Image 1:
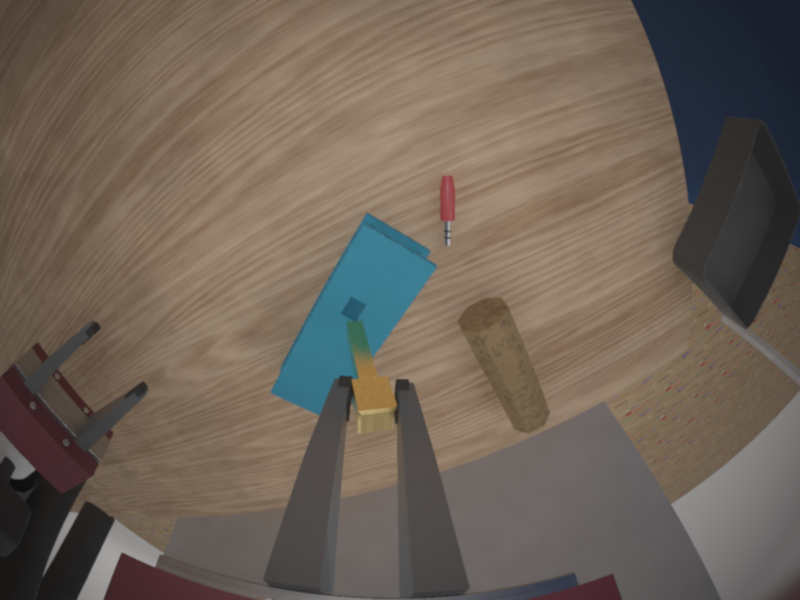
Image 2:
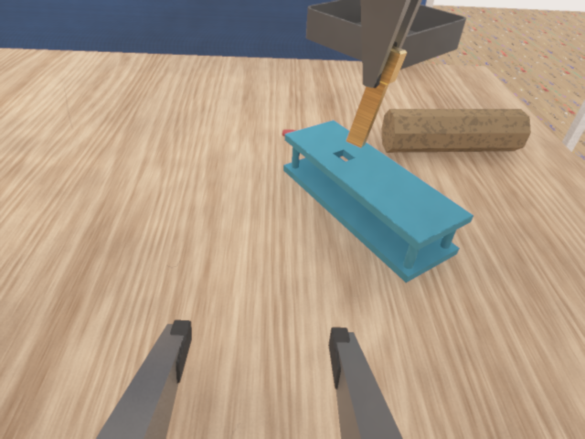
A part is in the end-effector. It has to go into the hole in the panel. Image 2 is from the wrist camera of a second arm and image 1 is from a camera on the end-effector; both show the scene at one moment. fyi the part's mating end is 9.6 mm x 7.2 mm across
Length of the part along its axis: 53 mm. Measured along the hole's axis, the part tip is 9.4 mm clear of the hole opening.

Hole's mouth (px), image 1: (353, 309)
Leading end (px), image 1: (354, 329)
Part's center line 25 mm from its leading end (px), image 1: (363, 367)
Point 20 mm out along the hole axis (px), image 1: (349, 330)
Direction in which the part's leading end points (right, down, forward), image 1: [-0.25, -0.54, 0.81]
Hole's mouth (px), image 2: (343, 155)
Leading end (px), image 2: (355, 143)
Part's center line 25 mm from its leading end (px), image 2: (371, 100)
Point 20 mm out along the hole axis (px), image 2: (348, 124)
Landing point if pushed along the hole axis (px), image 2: (353, 157)
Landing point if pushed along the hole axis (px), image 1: (355, 319)
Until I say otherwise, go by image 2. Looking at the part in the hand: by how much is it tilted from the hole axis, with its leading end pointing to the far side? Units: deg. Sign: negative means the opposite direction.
-10
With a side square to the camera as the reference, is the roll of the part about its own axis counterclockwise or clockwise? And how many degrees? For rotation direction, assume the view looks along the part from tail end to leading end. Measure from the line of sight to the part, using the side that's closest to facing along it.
13 deg clockwise
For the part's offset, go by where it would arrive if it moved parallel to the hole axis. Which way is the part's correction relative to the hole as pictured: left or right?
Left
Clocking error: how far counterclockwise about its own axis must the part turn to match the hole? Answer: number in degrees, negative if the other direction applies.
-27
